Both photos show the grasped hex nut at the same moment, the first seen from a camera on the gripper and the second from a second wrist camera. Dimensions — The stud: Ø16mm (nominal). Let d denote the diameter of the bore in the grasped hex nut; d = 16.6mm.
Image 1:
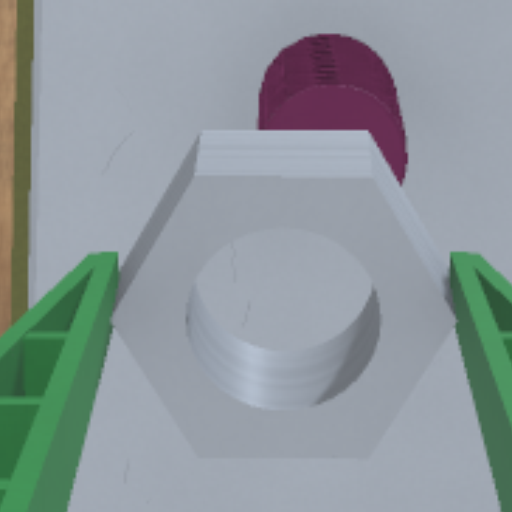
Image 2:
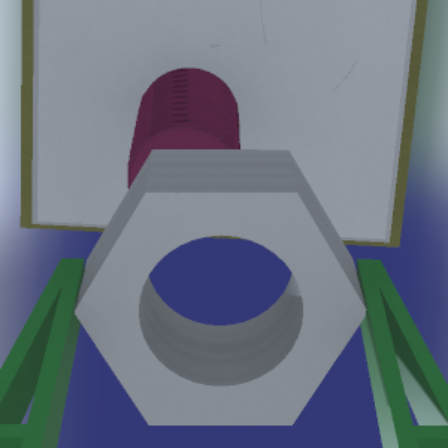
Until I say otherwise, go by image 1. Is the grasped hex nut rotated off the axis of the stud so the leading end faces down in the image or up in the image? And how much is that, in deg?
3° up
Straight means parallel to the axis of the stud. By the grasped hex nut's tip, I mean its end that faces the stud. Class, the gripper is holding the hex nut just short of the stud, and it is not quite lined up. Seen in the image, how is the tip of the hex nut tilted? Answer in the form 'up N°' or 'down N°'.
up 3°
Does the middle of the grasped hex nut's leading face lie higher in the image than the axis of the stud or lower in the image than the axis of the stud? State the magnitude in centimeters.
0.27 cm lower
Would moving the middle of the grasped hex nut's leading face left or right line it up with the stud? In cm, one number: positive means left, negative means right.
-0.48
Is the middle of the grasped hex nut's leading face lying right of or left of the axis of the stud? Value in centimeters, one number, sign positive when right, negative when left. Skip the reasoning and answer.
-0.48
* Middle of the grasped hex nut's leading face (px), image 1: [284, 265]
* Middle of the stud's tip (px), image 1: [332, 159]
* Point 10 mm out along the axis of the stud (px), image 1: [334, 185]
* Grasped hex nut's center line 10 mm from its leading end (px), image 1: [283, 305]
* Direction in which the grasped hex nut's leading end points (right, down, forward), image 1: [0.01, -0.34, 0.94]
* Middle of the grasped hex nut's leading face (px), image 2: [220, 258]
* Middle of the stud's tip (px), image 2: [184, 182]
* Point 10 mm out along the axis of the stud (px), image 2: [181, 213]
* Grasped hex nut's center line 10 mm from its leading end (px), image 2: [220, 296]
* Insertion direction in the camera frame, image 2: [0.00, -0.31, 0.95]
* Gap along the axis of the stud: 2.81 cm
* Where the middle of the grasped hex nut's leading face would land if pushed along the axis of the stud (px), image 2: [220, 163]
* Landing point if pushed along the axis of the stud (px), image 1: [285, 185]
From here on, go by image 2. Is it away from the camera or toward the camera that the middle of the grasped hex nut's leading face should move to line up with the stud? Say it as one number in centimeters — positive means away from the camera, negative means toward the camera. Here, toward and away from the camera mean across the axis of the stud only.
0.29
